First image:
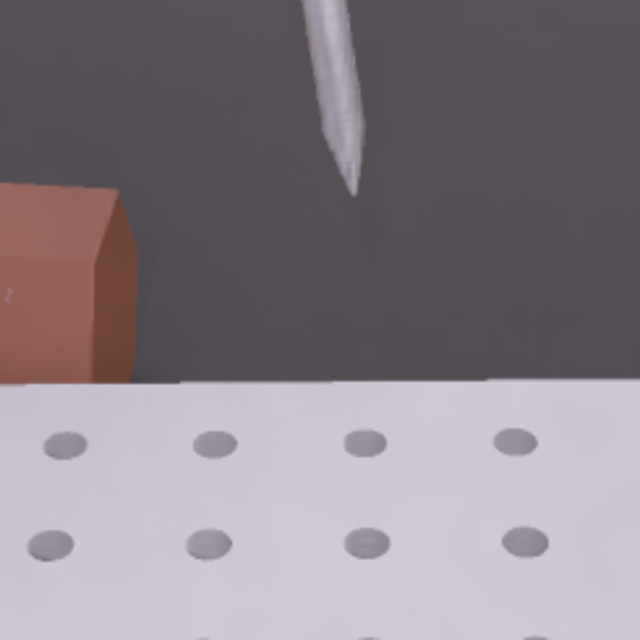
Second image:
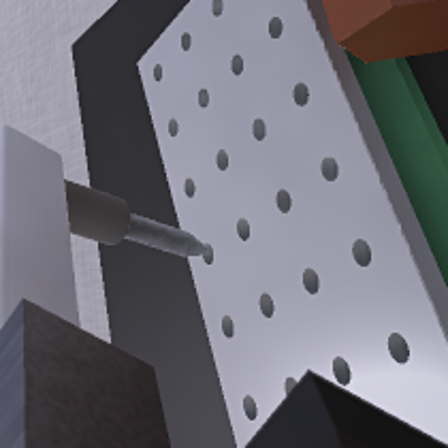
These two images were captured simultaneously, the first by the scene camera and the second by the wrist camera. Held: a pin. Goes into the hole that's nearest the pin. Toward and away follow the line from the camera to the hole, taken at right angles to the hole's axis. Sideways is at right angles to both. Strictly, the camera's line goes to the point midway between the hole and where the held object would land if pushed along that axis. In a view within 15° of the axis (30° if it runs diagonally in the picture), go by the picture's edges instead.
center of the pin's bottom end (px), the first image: (354, 194)
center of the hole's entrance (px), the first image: (364, 443)
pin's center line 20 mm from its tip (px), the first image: (331, 48)
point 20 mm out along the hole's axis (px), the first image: (365, 337)
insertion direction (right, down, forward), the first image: [0.01, 0.72, 0.70]
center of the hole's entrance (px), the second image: (361, 252)
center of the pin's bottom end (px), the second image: (210, 252)
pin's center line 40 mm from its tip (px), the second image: (85, 212)
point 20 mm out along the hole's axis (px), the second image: (298, 255)
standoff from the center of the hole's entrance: 45 mm
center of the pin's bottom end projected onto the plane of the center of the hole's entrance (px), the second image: (357, 248)
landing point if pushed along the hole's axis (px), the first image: (354, 446)

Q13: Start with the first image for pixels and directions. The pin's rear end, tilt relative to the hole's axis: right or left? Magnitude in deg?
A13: left, 8.8°

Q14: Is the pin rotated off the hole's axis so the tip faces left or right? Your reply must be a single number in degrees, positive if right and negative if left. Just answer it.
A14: 8.8

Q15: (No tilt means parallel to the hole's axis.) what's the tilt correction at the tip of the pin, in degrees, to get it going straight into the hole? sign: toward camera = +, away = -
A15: -17.5°

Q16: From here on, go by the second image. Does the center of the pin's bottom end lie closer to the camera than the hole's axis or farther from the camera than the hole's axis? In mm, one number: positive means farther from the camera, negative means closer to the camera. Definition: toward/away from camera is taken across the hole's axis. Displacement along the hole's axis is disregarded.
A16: 1
